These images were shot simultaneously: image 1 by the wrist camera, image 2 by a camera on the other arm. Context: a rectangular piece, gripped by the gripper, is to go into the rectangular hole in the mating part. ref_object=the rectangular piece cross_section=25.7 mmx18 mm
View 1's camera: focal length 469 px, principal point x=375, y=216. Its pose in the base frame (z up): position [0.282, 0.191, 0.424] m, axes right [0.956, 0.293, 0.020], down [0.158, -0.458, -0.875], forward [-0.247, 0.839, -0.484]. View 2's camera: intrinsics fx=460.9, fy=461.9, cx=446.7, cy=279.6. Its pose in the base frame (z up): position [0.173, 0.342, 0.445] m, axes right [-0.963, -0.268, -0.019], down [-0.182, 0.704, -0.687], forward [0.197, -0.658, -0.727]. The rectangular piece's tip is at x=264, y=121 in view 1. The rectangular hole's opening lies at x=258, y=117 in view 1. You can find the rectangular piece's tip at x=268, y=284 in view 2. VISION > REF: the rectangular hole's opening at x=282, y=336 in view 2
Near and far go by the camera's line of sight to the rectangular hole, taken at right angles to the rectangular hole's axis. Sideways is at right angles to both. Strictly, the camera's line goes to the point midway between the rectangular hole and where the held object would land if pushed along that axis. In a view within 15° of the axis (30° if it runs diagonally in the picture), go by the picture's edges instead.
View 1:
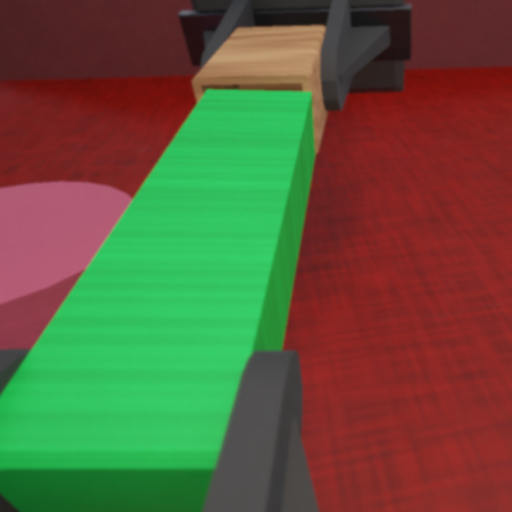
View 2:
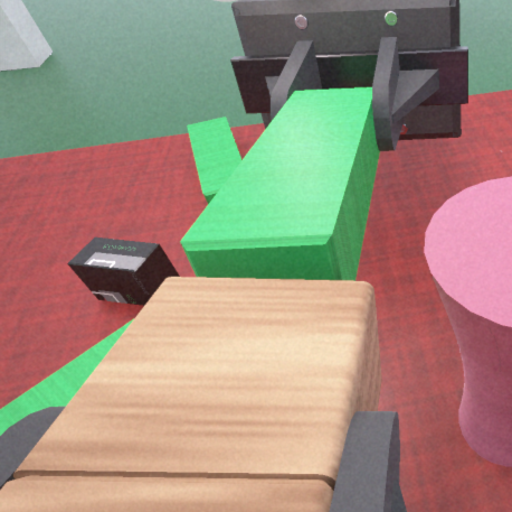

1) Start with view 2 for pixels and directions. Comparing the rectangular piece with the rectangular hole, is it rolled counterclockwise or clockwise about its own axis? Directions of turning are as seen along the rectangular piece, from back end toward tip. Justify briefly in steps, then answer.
Across its tip, its midline runs from x=203, y=287 to x=333, y=280
Matched to the rectangular hole, that would run from x=202, y=284 to x=334, y=284
So it's rolled about 4° clockwise
Answer: Clockwise

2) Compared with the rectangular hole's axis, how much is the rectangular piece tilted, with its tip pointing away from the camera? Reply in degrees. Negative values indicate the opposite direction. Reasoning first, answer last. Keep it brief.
Tip at x=268, y=284
50 mm back along its center line: x=318, y=167
If it were straight, that would be at x=325, y=166
The difference has a component of 3.3 px farther from the camera
At about 3.36 px/mm, that's 3.3 / 3.36 = 1.0 mm
Its back end leans asin(1.0 / 50) = 1° that way, so its tip points closer to the camera
Answer: -1

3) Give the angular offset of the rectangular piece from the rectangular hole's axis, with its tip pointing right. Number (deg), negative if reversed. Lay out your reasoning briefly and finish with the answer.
Tip at x=268, y=284
50 mm back along its center line: x=318, y=167
If it were straight, that would be at x=325, y=166
The difference has a component of 6.4 px left
At about 3.99 px/mm, that's 6.4 / 3.99 = 1.6 mm
Its back end leans asin(1.6 / 50) = 2° that way, so its tip points right
Answer: 2

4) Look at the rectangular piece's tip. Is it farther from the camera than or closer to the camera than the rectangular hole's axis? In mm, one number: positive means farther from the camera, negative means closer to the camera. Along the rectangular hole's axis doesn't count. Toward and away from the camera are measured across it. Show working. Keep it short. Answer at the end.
View 2: tip at x=268, y=284, rectangular hole at x=282, y=336
View 1: tip at x=264, y=121, rectangular hole at x=258, y=117
Let g be the gap along the axis, d the offset away from view 2's camera, and s the offset to the right in view 2
s ≈ -5.6 mm
In view 2 it looks 8.0 mm out along the axis: 0.74 g - 0.67 d - 0.03 s = 8.0
In view 1 it looks 0.1 mm out along the axis: 0.5 g + 0.43 d + 0.76 s = 0.1
Solving: g = 9.6 mm, d = -1.1 mm
Answer: -1.1
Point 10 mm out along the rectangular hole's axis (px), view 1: x=249, y=134
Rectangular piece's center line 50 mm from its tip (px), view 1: x=215, y=250
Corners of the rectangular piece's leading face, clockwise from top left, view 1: x=214, y=92, x=307, y=94, x=311, y=148, x=224, y=147
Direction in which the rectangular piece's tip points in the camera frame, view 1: [-0.01, -0.61, 0.79]
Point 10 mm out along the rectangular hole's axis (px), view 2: x=297, y=298
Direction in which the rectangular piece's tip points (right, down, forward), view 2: [0.04, 0.61, -0.79]
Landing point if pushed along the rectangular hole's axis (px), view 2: x=250, y=320
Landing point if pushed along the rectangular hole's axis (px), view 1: x=271, y=106

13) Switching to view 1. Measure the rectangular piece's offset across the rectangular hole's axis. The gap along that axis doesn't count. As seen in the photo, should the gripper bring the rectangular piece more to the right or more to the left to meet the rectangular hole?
It should bring it more to the left.

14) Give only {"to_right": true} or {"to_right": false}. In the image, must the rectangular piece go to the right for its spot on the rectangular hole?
{"to_right": false}
